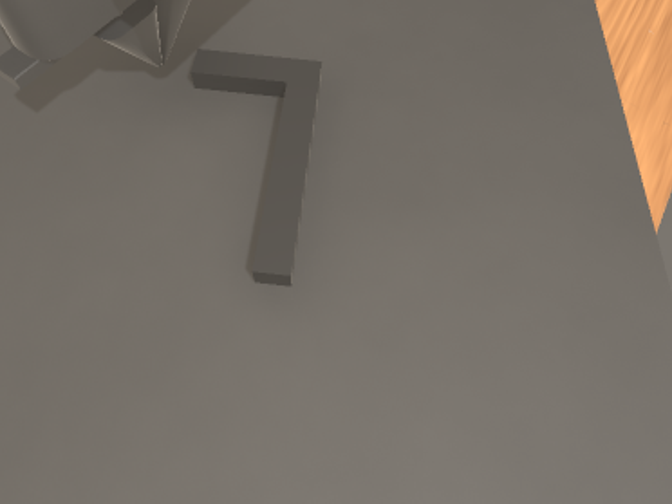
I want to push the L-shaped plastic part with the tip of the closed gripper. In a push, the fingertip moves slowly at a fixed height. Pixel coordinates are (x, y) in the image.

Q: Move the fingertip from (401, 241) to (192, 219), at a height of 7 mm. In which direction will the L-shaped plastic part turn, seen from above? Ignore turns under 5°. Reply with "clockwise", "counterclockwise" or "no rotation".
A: clockwise
